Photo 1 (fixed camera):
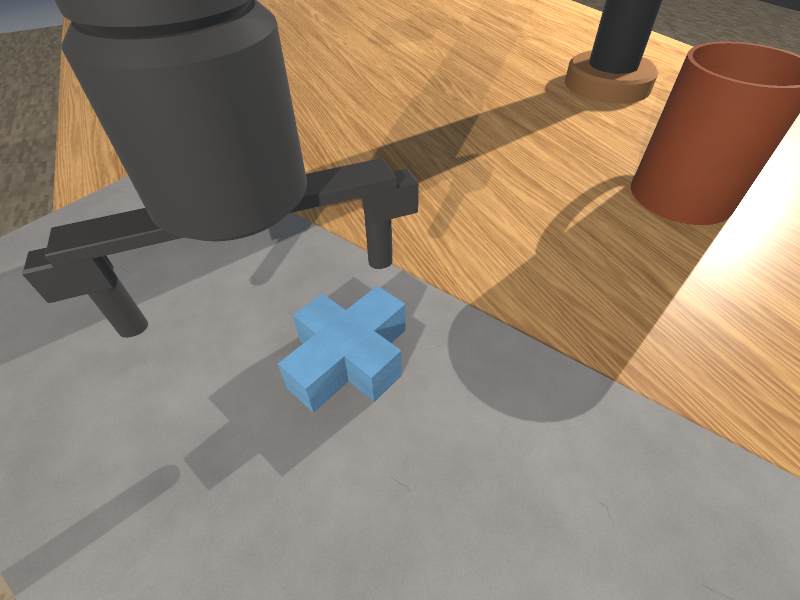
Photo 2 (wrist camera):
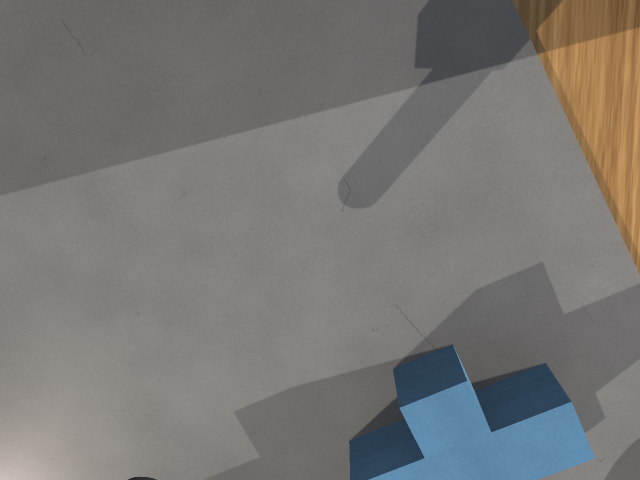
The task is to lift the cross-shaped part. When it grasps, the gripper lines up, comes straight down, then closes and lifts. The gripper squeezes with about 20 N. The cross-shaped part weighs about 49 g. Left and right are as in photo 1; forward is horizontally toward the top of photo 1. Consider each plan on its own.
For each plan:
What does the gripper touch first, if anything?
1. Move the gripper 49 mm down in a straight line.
The cross-shaped part
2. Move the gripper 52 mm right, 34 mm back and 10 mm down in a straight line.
Nothing
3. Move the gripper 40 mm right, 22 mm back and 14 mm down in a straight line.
Nothing
